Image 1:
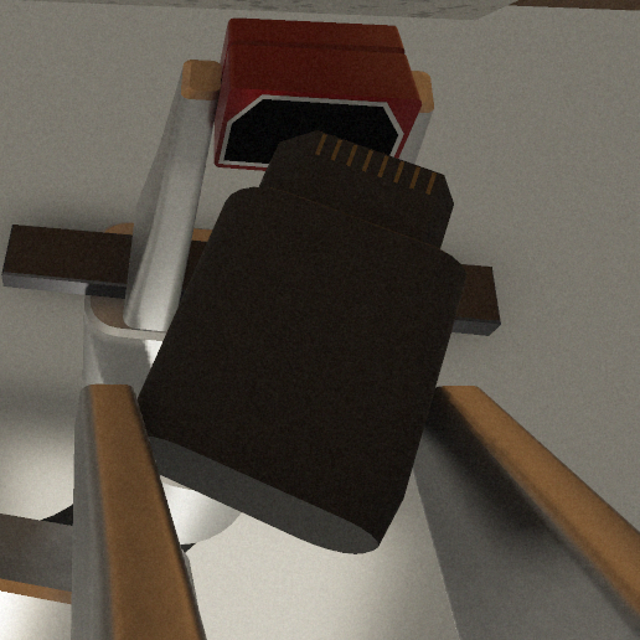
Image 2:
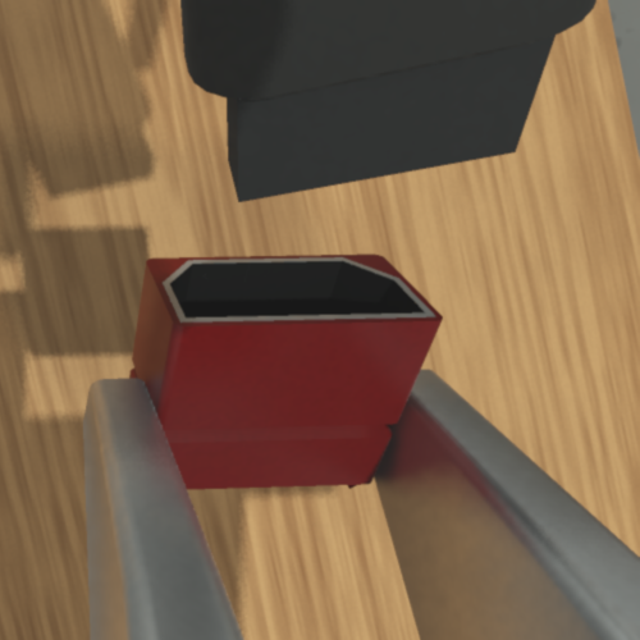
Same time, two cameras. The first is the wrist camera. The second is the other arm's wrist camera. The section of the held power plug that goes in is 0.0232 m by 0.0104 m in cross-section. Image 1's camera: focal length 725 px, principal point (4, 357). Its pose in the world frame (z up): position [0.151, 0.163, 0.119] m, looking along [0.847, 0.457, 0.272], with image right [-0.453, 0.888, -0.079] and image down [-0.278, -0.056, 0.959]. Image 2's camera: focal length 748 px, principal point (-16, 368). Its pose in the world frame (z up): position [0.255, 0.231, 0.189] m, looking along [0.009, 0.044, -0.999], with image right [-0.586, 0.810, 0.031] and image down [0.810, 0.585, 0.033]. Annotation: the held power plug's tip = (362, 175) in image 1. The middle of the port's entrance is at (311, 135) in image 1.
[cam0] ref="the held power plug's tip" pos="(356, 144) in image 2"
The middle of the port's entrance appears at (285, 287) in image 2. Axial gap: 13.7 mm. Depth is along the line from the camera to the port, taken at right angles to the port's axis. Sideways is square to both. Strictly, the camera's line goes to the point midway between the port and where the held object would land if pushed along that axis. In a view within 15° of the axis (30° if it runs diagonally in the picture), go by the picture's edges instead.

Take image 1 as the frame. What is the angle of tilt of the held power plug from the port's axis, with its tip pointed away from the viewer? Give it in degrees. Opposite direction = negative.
-8
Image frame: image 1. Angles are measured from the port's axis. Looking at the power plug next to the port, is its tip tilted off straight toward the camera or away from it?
Its tip is tilted off toward the camera.
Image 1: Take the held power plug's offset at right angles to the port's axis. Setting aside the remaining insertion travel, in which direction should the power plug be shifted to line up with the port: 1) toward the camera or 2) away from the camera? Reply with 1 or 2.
2
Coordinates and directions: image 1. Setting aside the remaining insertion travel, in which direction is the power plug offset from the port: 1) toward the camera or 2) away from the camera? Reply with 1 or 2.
1
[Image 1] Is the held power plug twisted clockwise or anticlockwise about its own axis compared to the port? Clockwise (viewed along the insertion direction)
Clockwise
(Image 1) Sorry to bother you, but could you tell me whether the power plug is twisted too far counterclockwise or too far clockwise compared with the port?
Clockwise
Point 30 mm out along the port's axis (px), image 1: (330, 272)
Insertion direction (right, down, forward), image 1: [0.19, -0.76, 0.63]
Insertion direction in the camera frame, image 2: [0.00, 0.80, 0.60]
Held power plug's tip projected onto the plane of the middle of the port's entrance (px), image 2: (317, 271)
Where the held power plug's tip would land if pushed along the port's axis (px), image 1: (350, 119)
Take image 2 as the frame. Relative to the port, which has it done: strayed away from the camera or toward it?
away
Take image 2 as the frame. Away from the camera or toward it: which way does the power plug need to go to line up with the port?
toward
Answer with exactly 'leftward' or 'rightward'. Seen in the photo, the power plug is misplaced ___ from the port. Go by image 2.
rightward
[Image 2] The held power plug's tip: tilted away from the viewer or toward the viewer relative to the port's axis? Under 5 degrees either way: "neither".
Away
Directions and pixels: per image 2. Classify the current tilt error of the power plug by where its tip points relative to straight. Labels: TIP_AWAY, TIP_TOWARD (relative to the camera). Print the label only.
TIP_AWAY
